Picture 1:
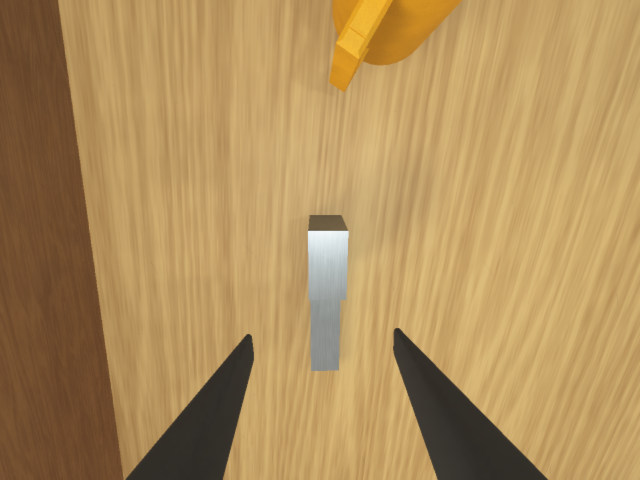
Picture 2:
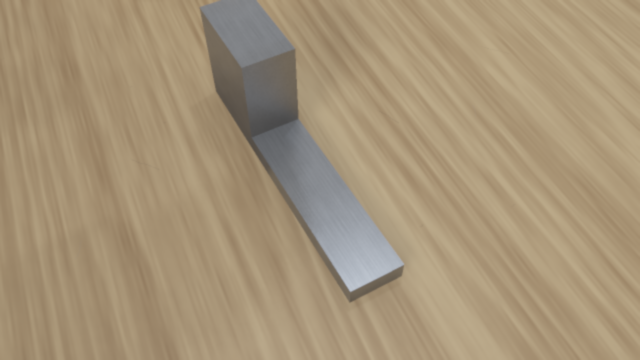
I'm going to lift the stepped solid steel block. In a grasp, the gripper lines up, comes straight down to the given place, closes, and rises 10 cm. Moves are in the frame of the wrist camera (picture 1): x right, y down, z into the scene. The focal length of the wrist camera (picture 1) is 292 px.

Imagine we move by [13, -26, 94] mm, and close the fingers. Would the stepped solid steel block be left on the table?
No.
